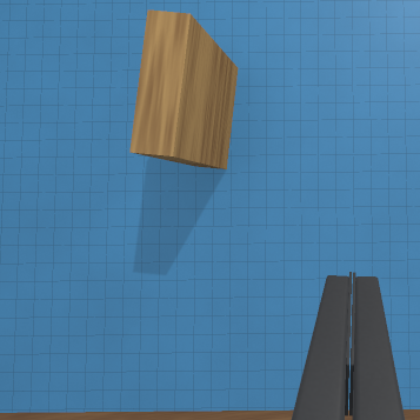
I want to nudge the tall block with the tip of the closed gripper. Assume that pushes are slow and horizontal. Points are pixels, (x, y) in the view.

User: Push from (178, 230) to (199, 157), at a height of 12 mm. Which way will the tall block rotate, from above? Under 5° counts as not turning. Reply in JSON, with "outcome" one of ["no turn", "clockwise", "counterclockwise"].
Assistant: {"outcome": "no turn"}
